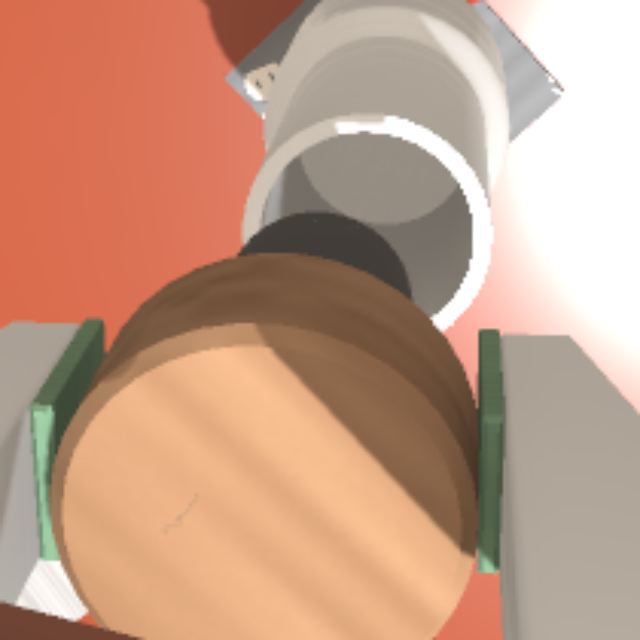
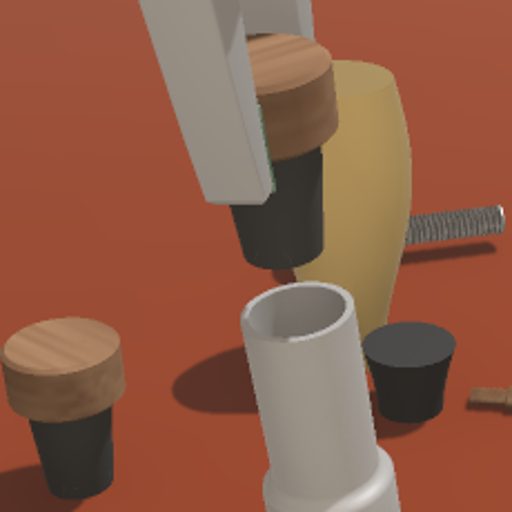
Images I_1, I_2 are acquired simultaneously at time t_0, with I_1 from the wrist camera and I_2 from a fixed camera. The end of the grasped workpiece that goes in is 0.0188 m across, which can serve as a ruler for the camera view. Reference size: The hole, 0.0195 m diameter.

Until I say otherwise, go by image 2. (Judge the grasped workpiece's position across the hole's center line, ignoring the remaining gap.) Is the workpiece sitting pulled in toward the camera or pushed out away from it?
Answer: Pulled in toward the camera, 3.1 mm.
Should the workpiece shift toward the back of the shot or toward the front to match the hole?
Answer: Toward the back
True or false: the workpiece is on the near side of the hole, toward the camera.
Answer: True
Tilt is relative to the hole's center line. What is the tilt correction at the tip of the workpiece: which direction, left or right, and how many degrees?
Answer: Right, 2.0°
